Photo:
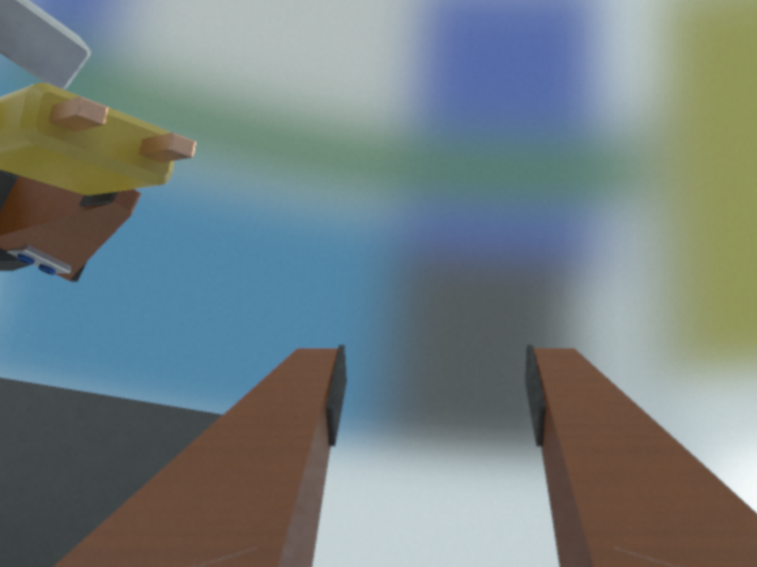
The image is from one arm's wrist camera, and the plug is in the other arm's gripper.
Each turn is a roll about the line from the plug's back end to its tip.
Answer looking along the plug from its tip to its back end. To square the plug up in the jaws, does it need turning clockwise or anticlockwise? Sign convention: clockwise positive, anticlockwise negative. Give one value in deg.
14
